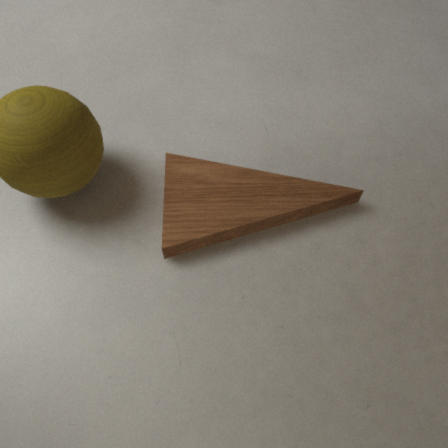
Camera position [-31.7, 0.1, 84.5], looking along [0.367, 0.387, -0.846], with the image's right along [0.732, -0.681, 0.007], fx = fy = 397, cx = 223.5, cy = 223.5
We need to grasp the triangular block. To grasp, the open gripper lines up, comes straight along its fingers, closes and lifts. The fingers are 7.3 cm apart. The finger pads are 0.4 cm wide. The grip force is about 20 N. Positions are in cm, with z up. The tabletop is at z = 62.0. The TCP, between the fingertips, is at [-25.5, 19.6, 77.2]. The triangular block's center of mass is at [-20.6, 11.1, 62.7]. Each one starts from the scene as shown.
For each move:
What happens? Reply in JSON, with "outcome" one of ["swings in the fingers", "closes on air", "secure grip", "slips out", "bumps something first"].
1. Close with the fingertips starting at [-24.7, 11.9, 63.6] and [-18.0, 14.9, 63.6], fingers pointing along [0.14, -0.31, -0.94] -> {"outcome": "closes on air"}
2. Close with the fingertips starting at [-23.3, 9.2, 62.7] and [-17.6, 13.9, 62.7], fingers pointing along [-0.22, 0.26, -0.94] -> {"outcome": "secure grip"}
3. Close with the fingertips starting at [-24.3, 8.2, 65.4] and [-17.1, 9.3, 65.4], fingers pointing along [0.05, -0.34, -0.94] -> {"outcome": "closes on air"}
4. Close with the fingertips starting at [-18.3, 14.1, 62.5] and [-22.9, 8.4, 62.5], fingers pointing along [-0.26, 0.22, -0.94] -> {"outcome": "secure grip"}
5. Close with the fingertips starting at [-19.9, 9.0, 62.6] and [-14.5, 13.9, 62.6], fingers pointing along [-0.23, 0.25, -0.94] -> {"outcome": "bumps something first"}
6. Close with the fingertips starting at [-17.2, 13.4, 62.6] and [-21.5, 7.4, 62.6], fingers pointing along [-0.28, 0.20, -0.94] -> {"outcome": "secure grip"}
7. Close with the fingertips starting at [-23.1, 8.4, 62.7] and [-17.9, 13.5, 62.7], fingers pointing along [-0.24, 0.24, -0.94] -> {"outcome": "secure grip"}
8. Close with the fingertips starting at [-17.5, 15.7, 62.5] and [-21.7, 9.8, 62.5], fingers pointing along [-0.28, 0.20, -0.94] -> {"outcome": "bumps something first"}
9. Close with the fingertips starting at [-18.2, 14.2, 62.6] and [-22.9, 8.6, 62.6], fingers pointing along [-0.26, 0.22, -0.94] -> {"outcome": "secure grip"}
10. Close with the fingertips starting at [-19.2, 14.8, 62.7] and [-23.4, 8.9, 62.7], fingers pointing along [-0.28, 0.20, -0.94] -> {"outcome": "secure grip"}
